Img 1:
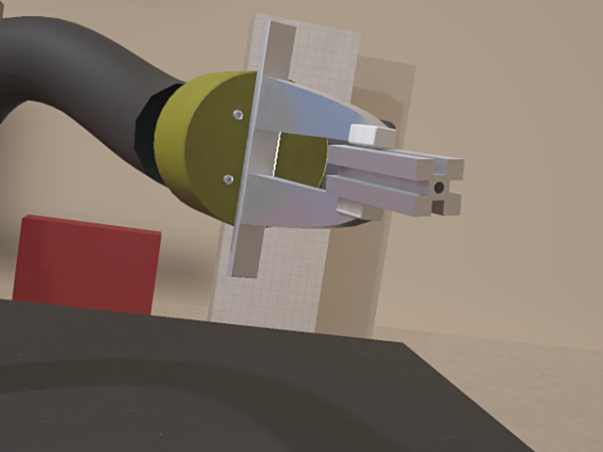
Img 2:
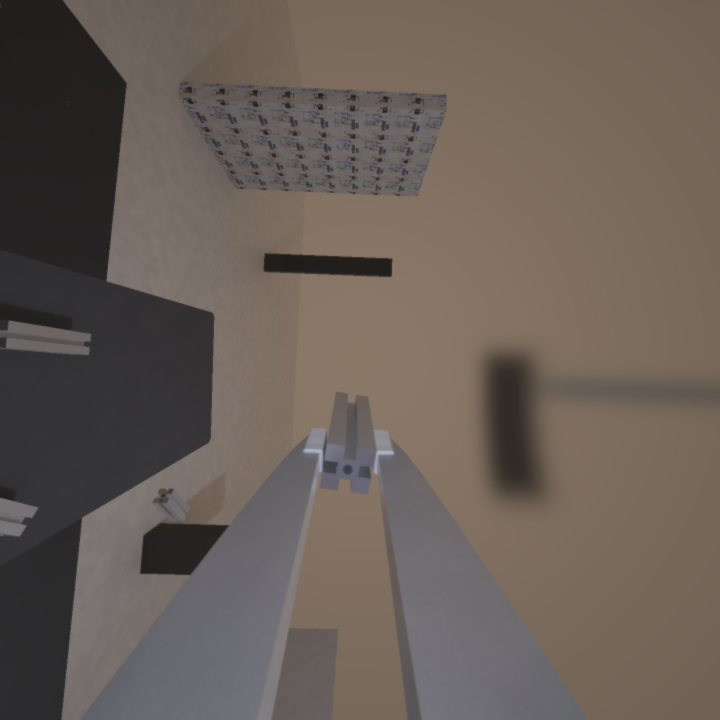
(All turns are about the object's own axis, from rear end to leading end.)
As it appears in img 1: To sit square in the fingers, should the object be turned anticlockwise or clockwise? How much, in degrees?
clockwise, 8 degrees

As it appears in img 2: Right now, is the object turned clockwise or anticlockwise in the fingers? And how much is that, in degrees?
clockwise, 8 degrees
